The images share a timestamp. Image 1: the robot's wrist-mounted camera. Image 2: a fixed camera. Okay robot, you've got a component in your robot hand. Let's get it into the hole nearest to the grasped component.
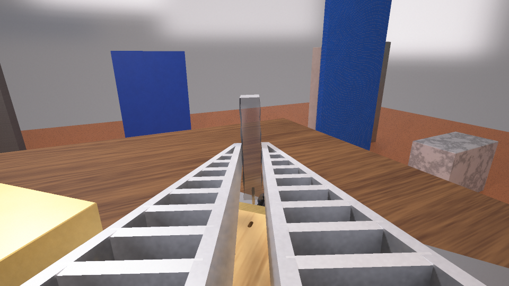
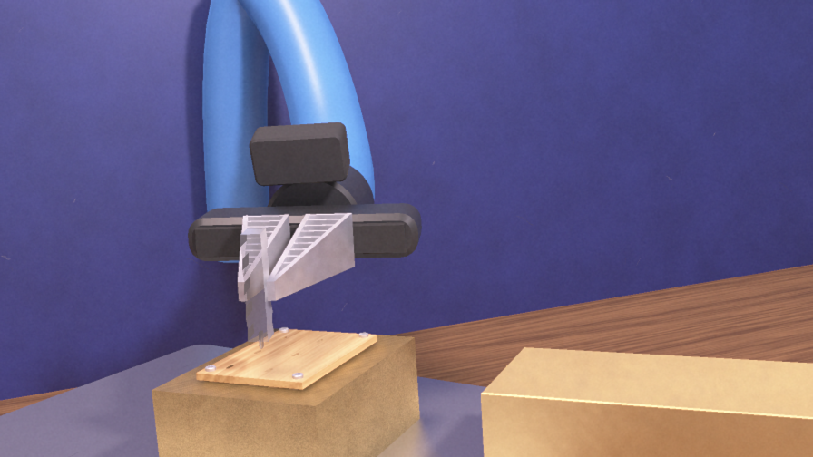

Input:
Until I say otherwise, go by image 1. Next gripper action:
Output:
Tilt the component's back end 2 degrees closer to the camera, pivoting on its tip. Roll it 19 degrees clockwise, as seen from its back end. Move the component 2 mm left and 3 mm closer to the camera. Then guide it straight in.
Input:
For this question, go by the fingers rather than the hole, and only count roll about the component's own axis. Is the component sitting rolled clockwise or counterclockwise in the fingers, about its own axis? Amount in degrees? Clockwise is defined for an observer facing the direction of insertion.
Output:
Hard to tell from this view: somewhere between 34 degrees clockwise and 10 degrees counterclockwise. A closer look or another angle would help.
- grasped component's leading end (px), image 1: (253, 202)
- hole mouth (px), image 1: (250, 224)
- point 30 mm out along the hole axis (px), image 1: (250, 178)
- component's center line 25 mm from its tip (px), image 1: (252, 162)
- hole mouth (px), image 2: (268, 370)
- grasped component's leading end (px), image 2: (261, 347)
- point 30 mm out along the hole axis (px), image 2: (263, 314)
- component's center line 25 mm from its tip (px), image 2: (258, 300)
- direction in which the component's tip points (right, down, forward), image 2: [0.04, 0.98, 0.21]
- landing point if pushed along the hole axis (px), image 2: (264, 371)
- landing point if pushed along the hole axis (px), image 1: (253, 221)
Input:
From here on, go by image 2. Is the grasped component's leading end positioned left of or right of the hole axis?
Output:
left
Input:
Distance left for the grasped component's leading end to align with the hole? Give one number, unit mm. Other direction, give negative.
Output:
-2
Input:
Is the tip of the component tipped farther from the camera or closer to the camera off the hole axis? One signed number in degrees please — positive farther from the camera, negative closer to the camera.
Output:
2
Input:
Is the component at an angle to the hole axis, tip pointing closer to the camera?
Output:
no
